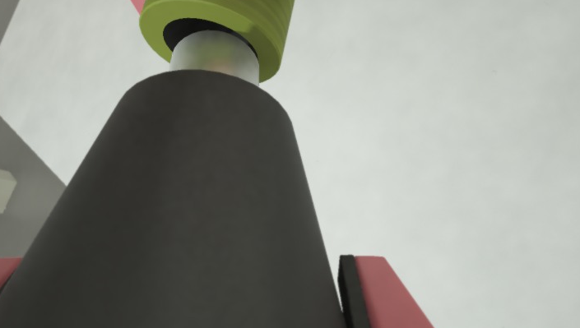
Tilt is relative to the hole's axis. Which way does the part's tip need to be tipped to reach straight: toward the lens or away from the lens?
Toward the lens, by 21°.
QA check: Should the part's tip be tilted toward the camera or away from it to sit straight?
The tip should be tilted 21° toward the camera.
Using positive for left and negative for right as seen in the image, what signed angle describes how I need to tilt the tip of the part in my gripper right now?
-5°
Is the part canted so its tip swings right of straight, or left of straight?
Left
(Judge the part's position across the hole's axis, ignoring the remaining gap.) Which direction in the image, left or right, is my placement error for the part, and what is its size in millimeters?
Right, 2.0 mm
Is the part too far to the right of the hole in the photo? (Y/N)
Y
